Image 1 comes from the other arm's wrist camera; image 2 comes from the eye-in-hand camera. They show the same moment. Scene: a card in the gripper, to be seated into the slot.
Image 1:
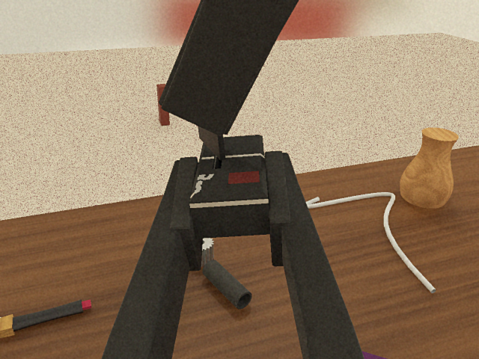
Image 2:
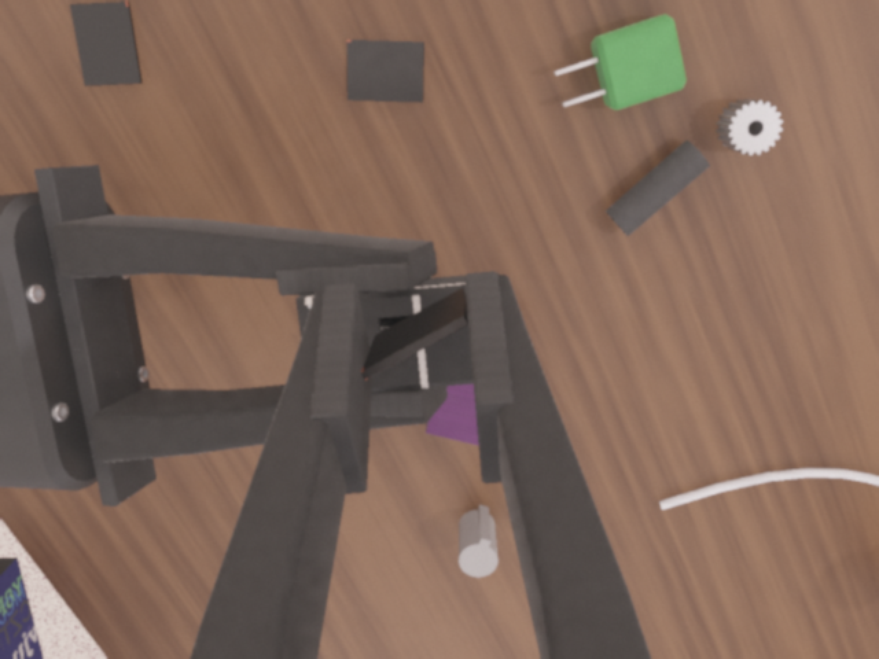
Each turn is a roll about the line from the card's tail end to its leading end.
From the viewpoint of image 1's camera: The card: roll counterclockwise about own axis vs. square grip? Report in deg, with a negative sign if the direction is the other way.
24
